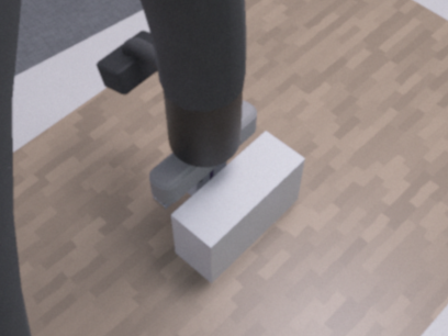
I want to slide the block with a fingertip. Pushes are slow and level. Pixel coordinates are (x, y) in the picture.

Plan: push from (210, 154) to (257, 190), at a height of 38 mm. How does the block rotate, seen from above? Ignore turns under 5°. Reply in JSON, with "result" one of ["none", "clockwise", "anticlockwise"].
{"result": "clockwise"}
